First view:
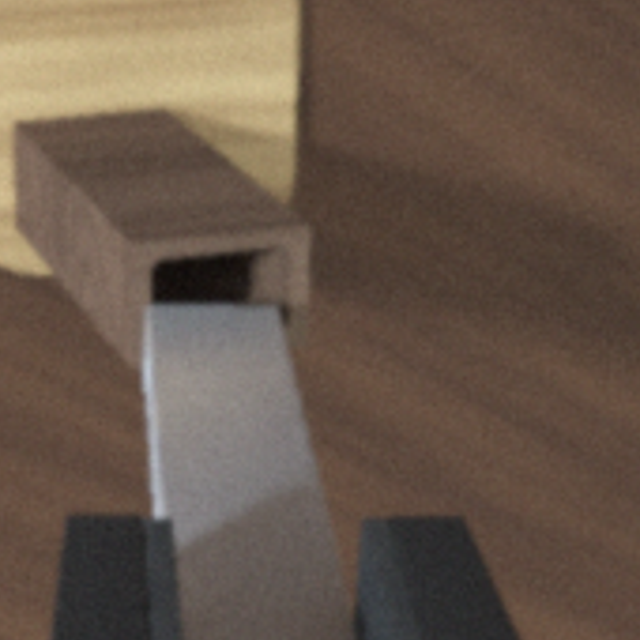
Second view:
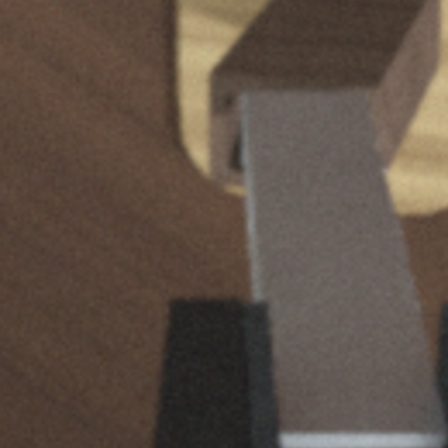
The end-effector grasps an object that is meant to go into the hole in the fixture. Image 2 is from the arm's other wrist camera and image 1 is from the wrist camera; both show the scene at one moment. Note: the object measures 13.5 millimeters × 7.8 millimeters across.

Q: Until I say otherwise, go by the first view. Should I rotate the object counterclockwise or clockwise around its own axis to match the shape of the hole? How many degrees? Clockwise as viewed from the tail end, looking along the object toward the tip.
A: Counterclockwise, 1°

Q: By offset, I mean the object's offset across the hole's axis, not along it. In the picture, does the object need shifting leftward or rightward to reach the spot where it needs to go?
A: It needs shifting rightward.

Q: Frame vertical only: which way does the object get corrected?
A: Toward the top

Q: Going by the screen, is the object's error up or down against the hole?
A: The error is down on the screen.

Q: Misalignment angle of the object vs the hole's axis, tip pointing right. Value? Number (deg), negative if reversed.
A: 17
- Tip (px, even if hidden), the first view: [210, 338]
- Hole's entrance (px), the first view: [221, 296]
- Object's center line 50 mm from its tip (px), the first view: [247, 576]
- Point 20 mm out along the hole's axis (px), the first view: [294, 369]
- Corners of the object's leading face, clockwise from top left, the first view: [150, 307], [272, 308], [270, 369], [149, 368]
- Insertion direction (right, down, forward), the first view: [-0.29, -0.48, 0.83]
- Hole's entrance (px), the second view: [290, 137]
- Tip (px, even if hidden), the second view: [303, 121]
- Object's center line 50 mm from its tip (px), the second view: [337, 335]
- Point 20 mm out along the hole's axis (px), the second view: [245, 207]
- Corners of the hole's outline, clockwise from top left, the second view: [225, 91], [358, 104], [356, 184], [225, 169]
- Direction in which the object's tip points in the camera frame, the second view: [0.00, -0.50, 0.87]
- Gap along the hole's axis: 2.8 mm
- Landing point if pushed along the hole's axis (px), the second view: [309, 112]
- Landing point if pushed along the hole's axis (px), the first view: [201, 328]

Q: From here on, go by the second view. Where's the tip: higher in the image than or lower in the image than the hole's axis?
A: Higher
